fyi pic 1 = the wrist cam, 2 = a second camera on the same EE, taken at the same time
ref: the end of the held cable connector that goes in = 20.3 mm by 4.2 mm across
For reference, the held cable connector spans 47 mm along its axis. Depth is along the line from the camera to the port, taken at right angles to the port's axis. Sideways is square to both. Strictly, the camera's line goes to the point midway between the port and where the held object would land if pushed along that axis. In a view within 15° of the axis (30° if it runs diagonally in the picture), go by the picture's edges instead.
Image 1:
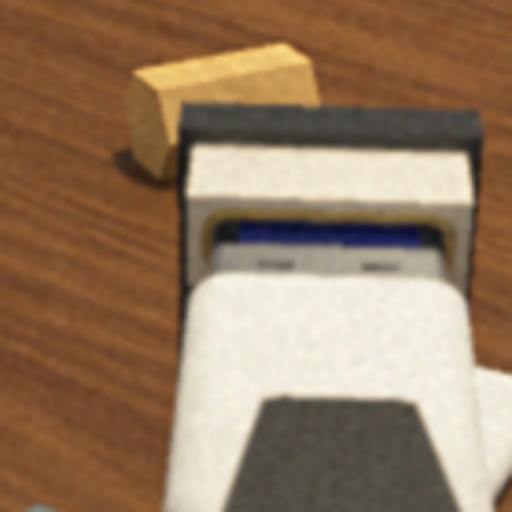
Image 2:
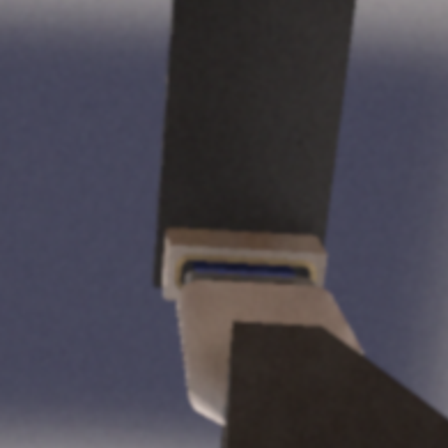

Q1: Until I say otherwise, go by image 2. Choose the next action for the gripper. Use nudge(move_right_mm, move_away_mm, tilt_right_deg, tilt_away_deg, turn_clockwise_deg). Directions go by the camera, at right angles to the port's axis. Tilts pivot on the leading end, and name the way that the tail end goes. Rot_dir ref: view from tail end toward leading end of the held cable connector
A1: nudge(-0.1, -0.2, 0, 0, 0)
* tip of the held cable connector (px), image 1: (327,267)
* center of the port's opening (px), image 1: (328,244)
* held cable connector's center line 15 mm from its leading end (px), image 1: (327,352)
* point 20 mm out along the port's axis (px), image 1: (329,356)
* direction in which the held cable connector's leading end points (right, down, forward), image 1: [0.00, -0.55, 0.83]
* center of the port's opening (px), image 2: (245,276)
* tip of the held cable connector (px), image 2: (249,286)
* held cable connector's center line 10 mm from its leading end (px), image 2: (256,308)
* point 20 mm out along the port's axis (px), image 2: (260,319)
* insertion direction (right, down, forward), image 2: [0.01, -0.36, 0.93]
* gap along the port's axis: 4.7 mm
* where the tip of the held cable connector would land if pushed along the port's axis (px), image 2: (246,277)
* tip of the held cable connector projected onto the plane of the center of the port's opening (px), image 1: (327,243)
